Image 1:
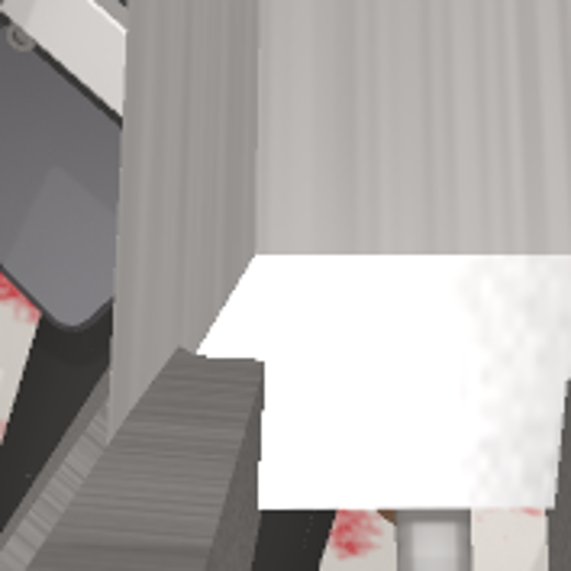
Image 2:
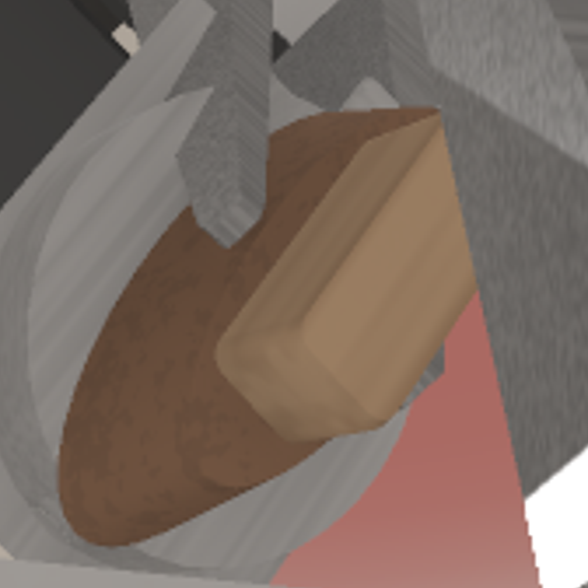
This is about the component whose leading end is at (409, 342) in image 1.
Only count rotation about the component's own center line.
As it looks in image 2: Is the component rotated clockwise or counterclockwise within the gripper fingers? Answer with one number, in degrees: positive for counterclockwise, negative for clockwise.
-5
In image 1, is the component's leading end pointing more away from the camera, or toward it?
Away
